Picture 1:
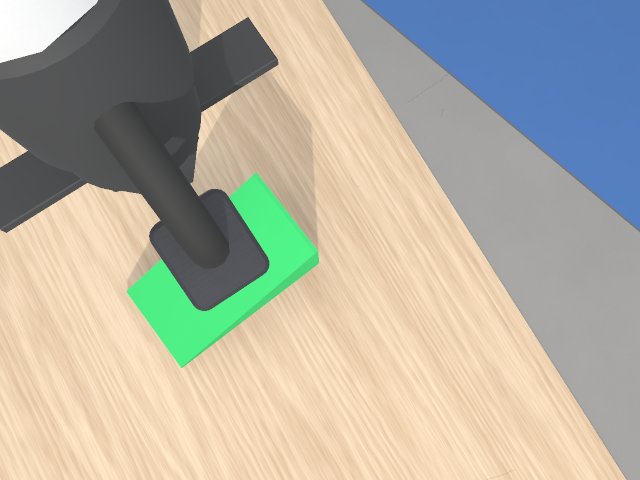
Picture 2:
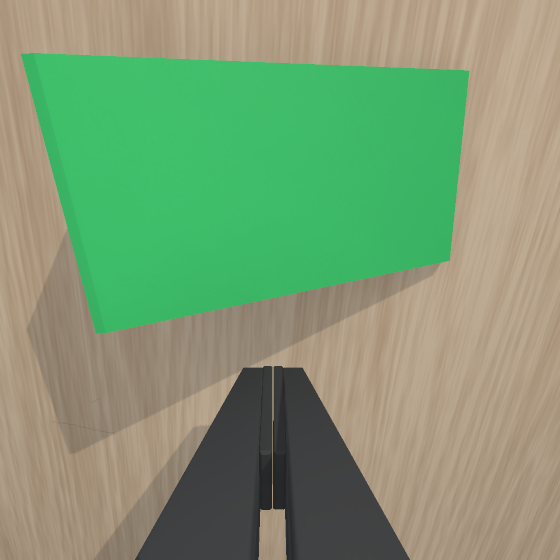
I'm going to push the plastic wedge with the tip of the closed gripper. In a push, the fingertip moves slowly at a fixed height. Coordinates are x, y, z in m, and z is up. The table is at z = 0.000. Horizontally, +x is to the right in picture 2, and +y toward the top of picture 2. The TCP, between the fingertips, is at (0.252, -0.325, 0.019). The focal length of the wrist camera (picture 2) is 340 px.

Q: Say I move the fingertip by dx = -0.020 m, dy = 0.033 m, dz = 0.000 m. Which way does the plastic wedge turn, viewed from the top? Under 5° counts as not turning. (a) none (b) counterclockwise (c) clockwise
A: c

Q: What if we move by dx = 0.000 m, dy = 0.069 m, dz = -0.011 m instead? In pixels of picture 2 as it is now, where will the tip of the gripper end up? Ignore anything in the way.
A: (270, 114)
